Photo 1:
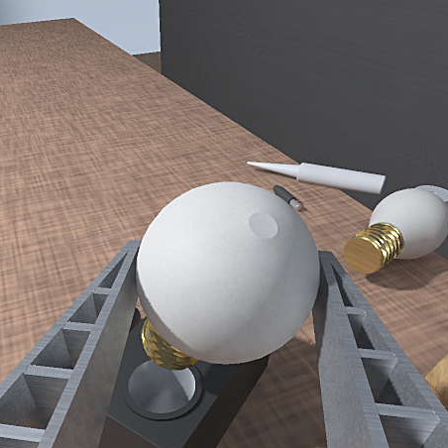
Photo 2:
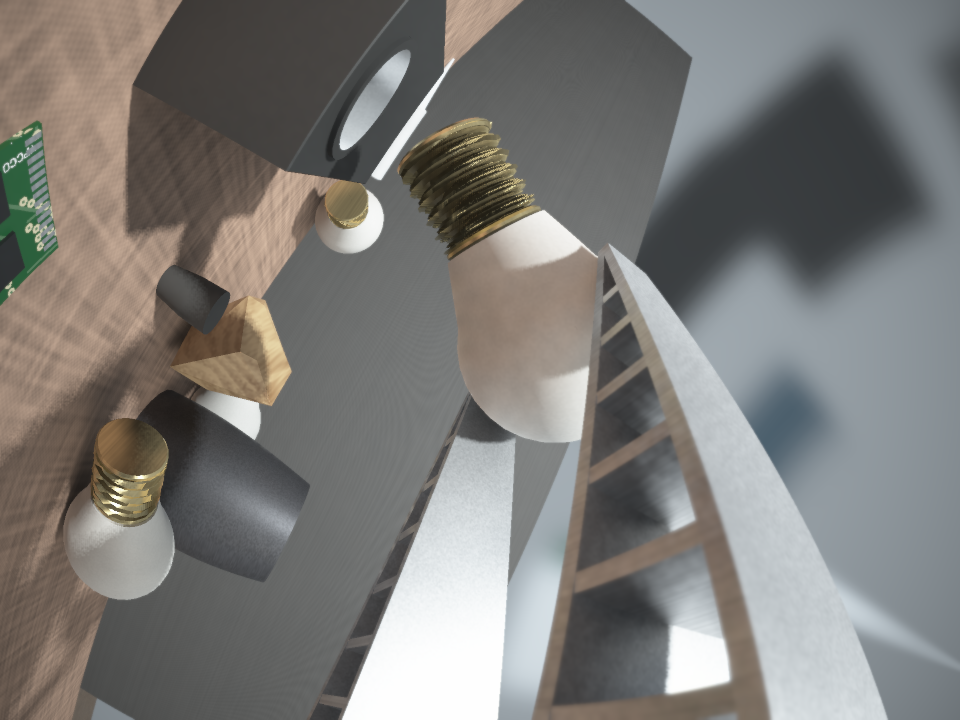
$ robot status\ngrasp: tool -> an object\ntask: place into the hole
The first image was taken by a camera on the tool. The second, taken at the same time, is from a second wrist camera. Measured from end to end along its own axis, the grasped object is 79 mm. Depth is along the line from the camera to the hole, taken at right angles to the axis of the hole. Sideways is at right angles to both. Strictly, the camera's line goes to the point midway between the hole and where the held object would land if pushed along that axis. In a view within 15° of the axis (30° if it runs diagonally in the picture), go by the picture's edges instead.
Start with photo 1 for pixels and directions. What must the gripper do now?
Swing the object's tail end 14.0 degrees left and 25.1 degrees away from the camera, pivoting on its leading end. Move the object 5.4 mm left and 7.6 mm towards the camera. Then slide it straight in.
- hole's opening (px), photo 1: [161, 384]
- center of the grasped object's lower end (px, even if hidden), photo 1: [173, 338]
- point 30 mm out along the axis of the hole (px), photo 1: [158, 331]
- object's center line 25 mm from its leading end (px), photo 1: [192, 315]
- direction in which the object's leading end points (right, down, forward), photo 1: [-0.21, 0.40, 0.89]
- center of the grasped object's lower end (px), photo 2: [442, 145]
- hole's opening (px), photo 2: [375, 99]
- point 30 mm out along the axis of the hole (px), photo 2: [487, 171]
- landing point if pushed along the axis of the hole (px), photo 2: [381, 107]
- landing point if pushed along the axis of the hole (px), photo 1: [174, 368]

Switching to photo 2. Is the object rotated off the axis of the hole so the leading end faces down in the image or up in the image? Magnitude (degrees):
24.6 degrees up

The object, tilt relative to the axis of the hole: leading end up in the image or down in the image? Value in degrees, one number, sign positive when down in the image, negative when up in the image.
-24.6
